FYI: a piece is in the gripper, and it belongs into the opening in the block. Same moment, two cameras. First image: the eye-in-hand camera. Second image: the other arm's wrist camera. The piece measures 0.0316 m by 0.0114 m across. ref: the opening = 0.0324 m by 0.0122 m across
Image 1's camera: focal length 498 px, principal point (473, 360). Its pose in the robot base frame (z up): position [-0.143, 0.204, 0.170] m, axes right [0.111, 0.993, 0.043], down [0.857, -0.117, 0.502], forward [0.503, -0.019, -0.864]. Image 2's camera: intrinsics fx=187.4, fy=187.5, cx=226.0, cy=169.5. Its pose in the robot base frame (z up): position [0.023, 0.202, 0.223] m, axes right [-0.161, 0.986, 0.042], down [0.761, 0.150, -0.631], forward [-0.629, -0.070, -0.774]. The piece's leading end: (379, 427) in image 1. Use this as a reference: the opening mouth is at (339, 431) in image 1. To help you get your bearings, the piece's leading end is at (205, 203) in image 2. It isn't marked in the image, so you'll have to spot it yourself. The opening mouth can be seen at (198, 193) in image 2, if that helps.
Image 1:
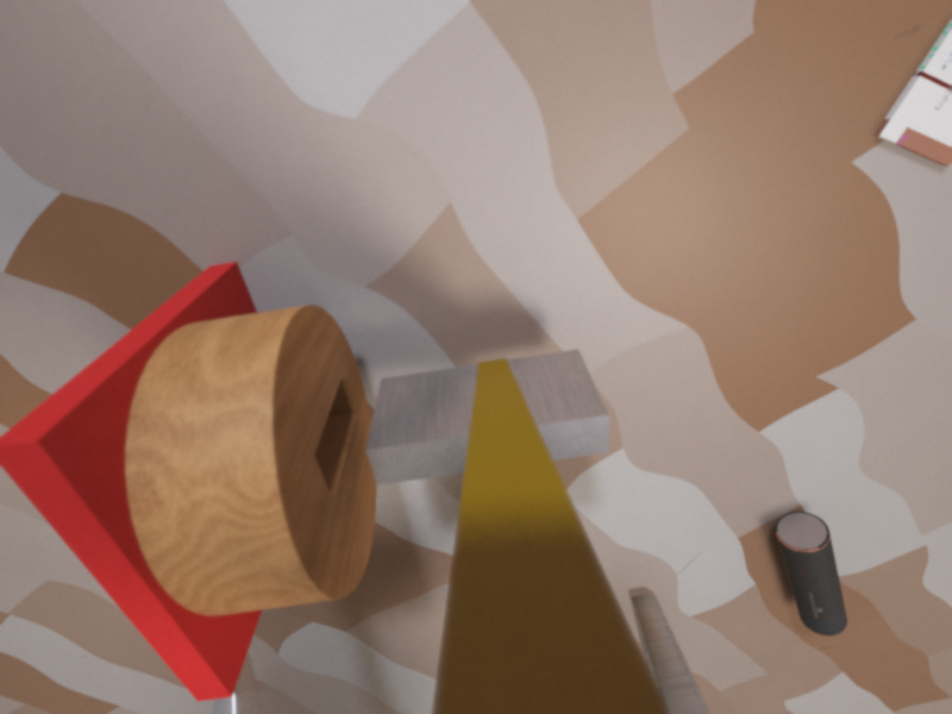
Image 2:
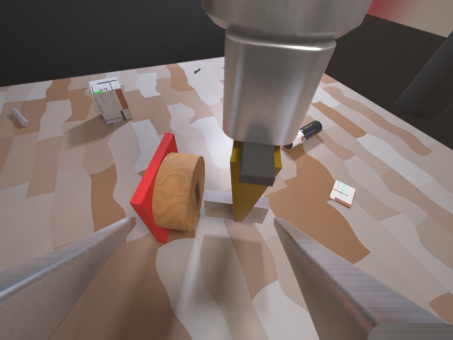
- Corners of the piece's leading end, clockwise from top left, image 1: (381, 378), (390, 410), (377, 485), (365, 450)
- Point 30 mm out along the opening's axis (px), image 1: (456, 413)
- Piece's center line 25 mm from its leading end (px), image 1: (471, 414)
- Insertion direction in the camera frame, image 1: [-0.99, 0.15, 0.04]
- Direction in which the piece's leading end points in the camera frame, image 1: [-0.99, 0.15, 0.04]
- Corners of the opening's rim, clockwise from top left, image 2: (198, 178), (200, 197), (198, 207), (195, 189)
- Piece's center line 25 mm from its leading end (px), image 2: (231, 206)
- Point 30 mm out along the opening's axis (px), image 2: (229, 197)
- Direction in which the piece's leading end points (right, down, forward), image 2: [-0.99, -0.12, 0.05]
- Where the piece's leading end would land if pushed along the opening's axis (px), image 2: (197, 202)
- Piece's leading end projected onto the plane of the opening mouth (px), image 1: (349, 432)

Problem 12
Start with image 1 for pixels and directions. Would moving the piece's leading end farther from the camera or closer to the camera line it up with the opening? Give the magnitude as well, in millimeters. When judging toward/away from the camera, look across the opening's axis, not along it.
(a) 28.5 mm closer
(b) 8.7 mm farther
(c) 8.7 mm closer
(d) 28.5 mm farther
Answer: c

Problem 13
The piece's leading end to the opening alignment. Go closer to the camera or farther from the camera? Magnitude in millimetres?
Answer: 8.7 mm closer

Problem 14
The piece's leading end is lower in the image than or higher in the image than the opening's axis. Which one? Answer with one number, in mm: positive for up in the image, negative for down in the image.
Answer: -0.6

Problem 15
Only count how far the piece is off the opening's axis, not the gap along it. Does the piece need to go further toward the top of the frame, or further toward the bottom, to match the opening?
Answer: Further toward the top

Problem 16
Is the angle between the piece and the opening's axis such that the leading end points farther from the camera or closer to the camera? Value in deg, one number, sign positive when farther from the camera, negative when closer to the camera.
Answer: 0

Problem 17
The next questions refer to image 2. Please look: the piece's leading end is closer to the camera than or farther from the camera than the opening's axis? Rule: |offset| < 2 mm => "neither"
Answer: Farther
